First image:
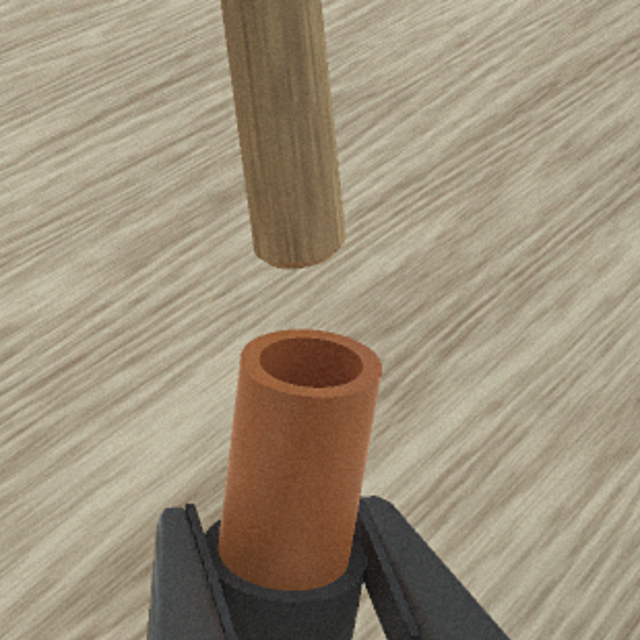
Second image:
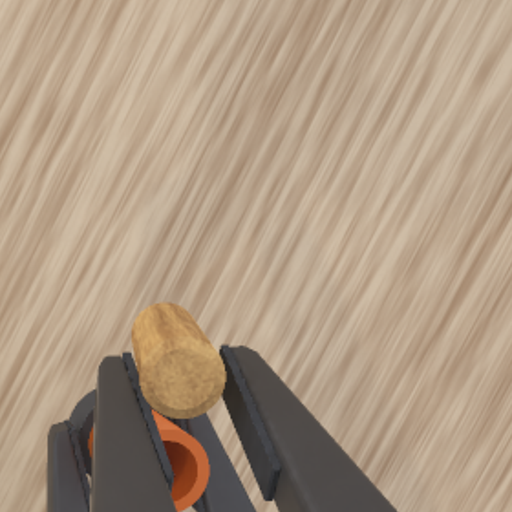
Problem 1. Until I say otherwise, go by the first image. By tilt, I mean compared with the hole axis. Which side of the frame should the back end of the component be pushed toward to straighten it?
Right
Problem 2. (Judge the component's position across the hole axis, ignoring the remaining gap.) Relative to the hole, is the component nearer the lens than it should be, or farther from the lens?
Farther
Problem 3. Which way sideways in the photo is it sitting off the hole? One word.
left
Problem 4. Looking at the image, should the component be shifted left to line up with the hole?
No
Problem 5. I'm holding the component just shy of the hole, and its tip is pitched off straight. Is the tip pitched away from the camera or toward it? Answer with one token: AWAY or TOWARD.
TOWARD
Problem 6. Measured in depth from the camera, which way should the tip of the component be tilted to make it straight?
Away from the camera
